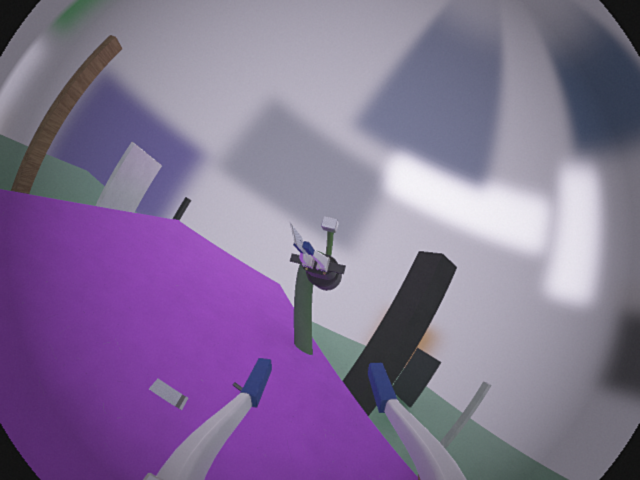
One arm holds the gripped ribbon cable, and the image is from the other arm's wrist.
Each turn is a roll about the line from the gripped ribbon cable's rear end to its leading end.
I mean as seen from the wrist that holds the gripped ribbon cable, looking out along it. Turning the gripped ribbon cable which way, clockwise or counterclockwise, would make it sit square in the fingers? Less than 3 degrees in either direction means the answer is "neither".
counterclockwise
